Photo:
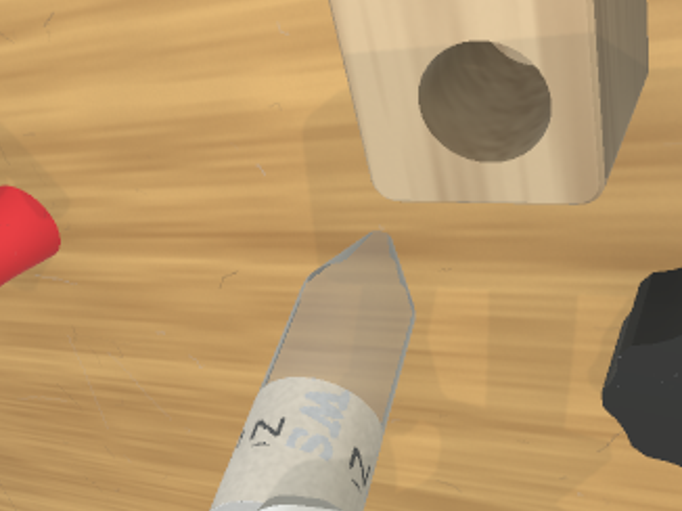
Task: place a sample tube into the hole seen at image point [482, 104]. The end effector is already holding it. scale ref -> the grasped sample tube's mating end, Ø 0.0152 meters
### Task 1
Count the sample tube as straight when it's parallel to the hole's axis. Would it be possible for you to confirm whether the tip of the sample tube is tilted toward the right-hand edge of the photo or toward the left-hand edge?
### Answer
It is tilted toward the left-hand edge.
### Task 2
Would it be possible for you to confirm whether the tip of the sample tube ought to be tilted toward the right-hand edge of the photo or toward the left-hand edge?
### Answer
It ought to be tilted toward the right-hand edge.
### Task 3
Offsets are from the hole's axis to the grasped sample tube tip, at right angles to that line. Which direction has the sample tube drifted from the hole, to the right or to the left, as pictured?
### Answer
It has drifted to the left.
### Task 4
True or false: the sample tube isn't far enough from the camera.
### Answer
False
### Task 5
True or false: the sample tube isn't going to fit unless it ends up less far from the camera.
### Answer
True
